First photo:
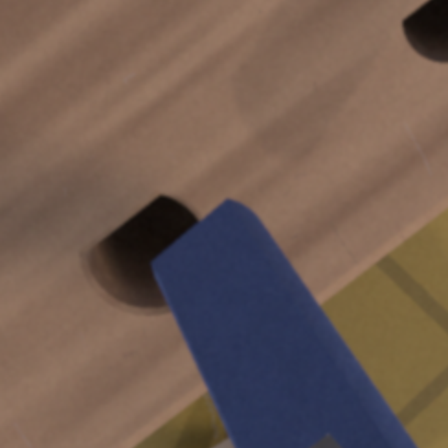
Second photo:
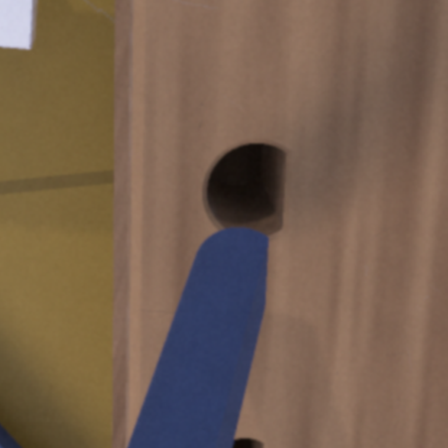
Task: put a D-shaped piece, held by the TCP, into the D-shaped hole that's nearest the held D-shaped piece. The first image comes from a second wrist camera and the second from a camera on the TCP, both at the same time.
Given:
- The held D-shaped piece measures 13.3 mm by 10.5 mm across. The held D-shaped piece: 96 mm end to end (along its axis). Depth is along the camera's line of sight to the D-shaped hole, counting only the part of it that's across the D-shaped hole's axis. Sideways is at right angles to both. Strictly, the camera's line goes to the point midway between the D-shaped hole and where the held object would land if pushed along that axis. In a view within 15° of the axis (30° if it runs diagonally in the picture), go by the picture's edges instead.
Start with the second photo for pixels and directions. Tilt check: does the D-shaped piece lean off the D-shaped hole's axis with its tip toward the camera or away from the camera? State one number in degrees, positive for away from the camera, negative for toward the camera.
-5
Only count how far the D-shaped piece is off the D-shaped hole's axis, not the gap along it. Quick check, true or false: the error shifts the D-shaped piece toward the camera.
False
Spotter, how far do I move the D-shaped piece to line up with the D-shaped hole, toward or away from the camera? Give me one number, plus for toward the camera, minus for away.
+6.9 mm
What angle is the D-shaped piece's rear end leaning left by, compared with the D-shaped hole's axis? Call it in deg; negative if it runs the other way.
15
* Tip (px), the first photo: [211, 253]
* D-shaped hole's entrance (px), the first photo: [146, 252]
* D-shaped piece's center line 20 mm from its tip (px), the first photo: [247, 317]
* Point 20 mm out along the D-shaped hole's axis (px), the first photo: [124, 303]
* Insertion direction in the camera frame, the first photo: [-0.06, -0.27, 0.96]
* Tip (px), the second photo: [240, 270]
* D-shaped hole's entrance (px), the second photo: [255, 192]
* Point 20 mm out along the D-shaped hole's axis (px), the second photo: [271, 229]
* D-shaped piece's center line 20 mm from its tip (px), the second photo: [220, 340]
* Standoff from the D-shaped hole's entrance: 11.0 mm
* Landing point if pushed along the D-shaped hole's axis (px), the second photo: [233, 247]
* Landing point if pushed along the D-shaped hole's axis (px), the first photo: [218, 228]
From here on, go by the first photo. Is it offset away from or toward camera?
Toward
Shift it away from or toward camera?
Away
